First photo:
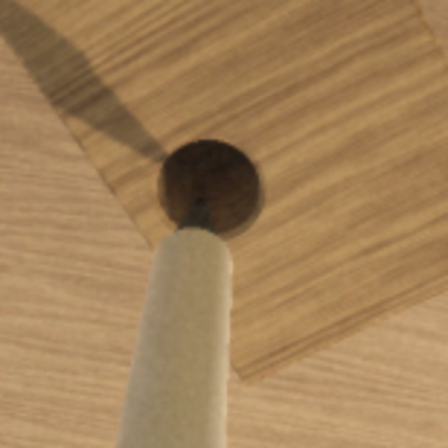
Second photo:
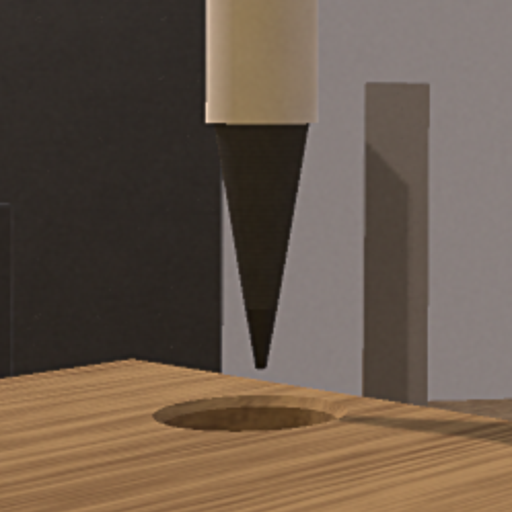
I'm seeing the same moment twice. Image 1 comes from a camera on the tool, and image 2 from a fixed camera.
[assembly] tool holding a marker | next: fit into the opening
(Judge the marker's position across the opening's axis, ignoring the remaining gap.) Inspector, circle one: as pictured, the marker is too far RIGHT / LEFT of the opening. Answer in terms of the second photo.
Right

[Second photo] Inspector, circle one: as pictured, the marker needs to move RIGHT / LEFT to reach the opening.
Left

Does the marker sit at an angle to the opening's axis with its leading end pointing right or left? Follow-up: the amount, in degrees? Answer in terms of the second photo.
0 deg
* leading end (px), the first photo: (200, 200)
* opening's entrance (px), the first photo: (208, 190)
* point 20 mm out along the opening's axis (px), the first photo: (203, 228)
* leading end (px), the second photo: (260, 368)
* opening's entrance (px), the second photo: (251, 412)
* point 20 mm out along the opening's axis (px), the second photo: (252, 250)
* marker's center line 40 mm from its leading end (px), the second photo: (262, 45)
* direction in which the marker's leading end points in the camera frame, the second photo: [-0.01, 1.00, 0.01]
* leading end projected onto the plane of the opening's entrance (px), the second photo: (260, 411)
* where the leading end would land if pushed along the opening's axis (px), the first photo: (202, 190)
